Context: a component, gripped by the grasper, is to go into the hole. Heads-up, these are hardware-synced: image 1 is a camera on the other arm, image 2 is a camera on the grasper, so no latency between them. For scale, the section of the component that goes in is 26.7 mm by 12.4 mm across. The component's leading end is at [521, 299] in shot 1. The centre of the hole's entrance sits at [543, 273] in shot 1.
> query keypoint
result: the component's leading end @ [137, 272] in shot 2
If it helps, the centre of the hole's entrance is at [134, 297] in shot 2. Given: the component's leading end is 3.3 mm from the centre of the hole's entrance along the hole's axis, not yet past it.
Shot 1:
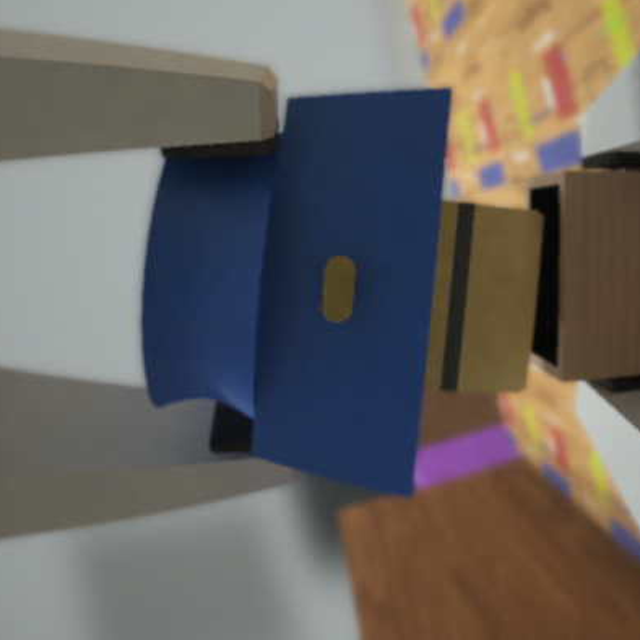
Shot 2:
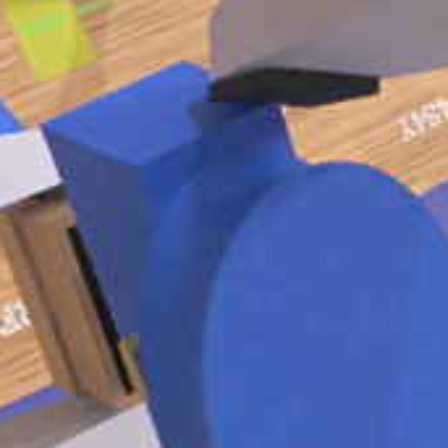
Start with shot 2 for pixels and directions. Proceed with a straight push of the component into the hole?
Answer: No. Tilt the component's rear end 5 deg toward the top of the picture and 3 deg to the near side, pivoting on its tip. Twist it 3 deg clockwise, as seen from its rear end. Shift the component 4 mm toward the bottom of the picture and 2 mm to the far side. Then slide it straight in.
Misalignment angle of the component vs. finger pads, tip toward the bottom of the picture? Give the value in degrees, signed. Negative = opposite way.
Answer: -8
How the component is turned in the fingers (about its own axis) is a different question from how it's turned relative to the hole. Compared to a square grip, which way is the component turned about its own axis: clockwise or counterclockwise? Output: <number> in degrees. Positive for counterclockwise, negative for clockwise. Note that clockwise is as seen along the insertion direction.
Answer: 25
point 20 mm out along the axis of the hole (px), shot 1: [416, 276]
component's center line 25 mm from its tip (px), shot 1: [360, 286]
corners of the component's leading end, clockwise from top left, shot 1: [516, 220], [543, 216], [526, 388], [501, 373]
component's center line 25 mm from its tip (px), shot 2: [219, 311]
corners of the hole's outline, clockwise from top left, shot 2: [65, 229], [141, 196], [198, 361], [126, 396]
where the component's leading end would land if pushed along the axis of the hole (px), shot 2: [129, 270]
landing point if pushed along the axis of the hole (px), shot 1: [541, 299]
